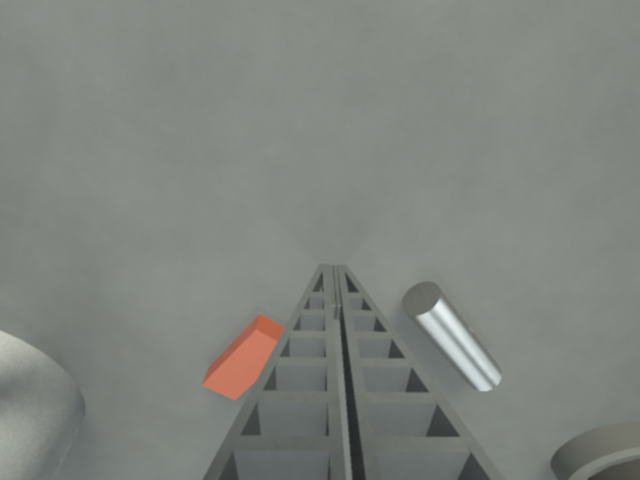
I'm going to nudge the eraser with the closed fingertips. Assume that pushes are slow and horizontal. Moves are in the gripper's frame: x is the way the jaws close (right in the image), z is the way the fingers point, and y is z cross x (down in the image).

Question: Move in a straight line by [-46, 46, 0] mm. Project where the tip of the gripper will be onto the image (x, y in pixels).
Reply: [249, 335]

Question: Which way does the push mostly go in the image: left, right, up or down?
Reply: left

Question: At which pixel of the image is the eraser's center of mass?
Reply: [246, 358]

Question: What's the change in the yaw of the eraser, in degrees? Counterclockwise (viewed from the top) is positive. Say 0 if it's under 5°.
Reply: 18

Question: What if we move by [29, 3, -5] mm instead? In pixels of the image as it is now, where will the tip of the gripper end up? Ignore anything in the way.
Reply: [390, 282]

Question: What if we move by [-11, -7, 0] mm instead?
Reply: [311, 258]
